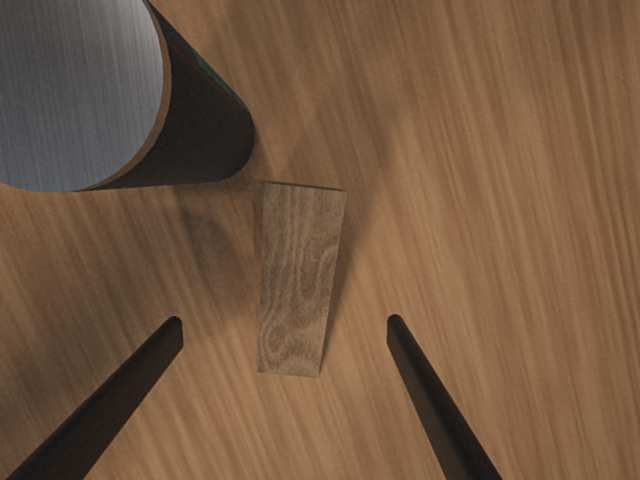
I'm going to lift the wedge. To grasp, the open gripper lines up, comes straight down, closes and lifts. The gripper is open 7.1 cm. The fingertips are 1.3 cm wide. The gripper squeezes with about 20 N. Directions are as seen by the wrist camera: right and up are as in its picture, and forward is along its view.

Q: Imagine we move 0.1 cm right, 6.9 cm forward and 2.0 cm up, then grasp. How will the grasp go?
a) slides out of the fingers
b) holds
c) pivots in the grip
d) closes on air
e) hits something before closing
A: b
